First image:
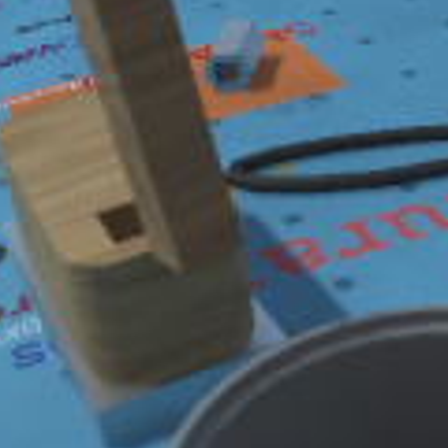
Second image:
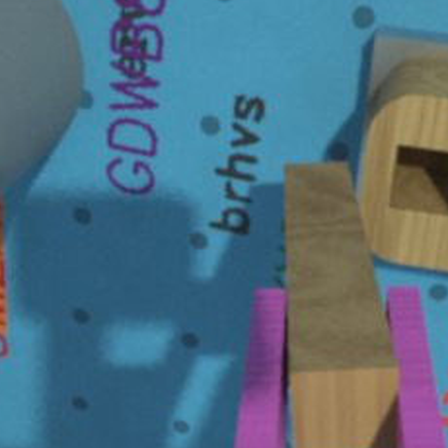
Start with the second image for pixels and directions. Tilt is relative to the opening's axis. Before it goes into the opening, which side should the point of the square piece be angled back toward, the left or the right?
It should be angled back toward the right.
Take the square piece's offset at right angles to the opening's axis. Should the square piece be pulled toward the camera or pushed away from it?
pulled
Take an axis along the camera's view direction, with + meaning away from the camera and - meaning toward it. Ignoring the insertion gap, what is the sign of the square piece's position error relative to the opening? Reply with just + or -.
+
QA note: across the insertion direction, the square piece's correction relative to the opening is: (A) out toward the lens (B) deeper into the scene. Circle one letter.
A
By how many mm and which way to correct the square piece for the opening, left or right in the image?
19.2 mm right
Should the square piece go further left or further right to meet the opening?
right
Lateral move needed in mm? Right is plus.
19.2 mm
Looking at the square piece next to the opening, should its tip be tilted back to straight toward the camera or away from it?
Its tip should be tilted back toward the camera.
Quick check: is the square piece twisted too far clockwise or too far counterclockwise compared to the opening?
counterclockwise
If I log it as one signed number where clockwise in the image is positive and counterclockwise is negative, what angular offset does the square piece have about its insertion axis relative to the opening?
-7°
